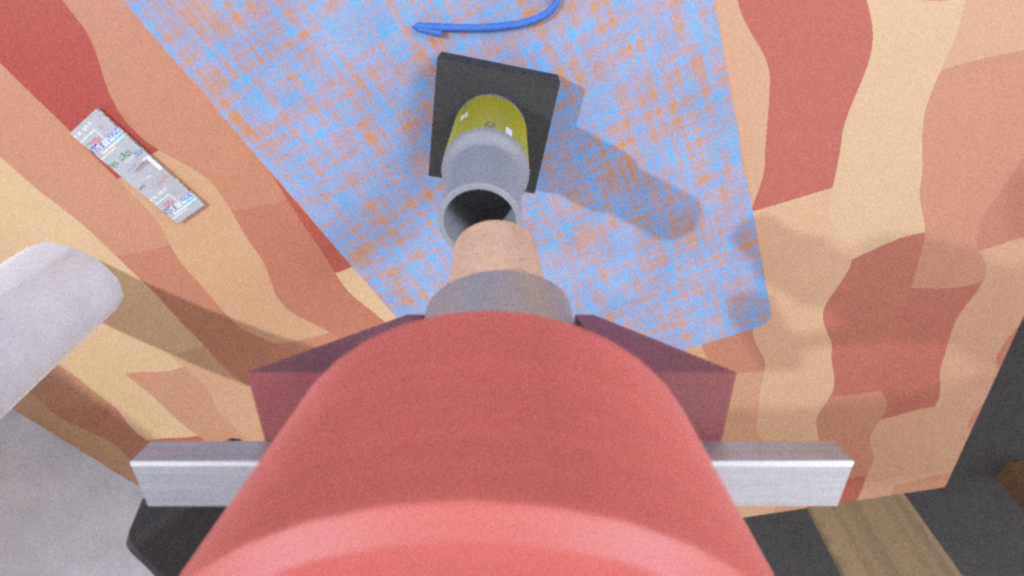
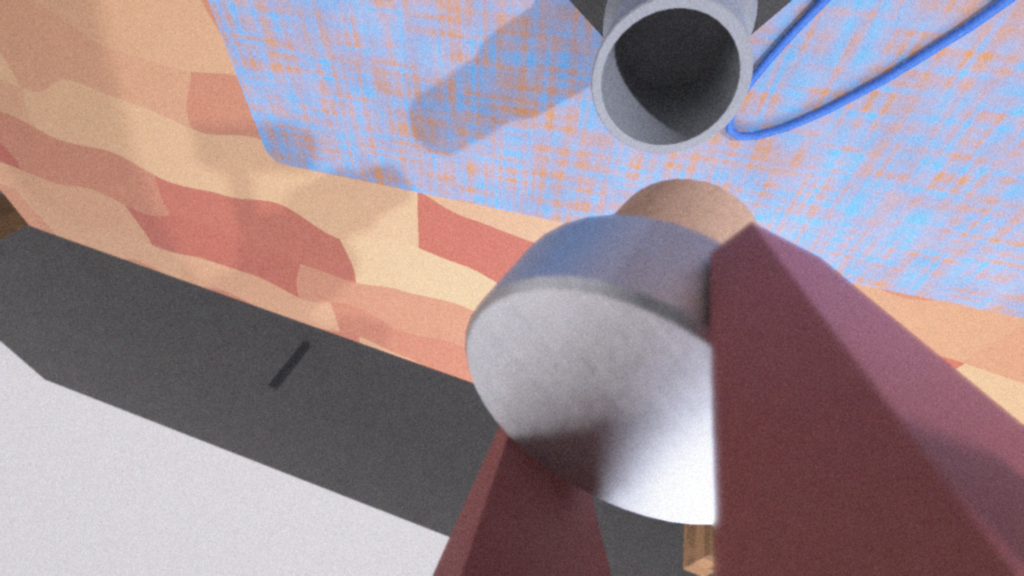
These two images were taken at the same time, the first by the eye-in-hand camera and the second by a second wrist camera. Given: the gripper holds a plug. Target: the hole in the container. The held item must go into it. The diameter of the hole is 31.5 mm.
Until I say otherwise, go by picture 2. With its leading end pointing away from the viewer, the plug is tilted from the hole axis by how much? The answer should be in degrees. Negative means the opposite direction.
5
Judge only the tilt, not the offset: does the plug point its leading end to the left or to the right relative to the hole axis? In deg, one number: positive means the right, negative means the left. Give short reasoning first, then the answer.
Leading end at [682, 245]
30 mm back along its center line: [633, 350]
If it were straight, that would be at [676, 370]
The difference has a component of 44.7 px to the left
At about 7.17 px/mm, that's 44.7 / 7.17 = 6.2 mm
Its tail end leans asin(6.2 / 30) = 12° that way, so its leading end points to the right
Answer: 12
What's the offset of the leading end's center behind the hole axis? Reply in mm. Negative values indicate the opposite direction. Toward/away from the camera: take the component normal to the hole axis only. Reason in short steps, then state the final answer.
Picture 2: leading end at [682, 245], hole at [667, 83]
Picture 1: leading end at [495, 250], hole at [479, 222]
Let g be the gap along the axis, d the offset away from picture 2's camera, and s the offset to the right in picture 2
s ≈ 6.1 mm
In picture 2 it looks 28.1 mm out along the axis: 0.33 g + 0.94 d - 0.07 s = 28.1
In picture 1 it looks 8.6 mm out along the axis: 0.49 g - 0.62 d - 0.61 s = 8.6
Solving: g = 44.0 mm, d = 14.9 mm
Answer: 14.9
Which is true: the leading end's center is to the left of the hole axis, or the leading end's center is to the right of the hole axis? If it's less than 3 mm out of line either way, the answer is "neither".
Right
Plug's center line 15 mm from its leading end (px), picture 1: [497, 284]
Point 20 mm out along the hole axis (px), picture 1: [477, 247]
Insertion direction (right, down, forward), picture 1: [0.00, -0.61, 0.79]
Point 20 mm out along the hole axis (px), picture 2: [661, 118]
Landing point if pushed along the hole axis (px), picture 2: [687, 142]
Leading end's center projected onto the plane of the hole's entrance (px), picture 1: [498, 193]
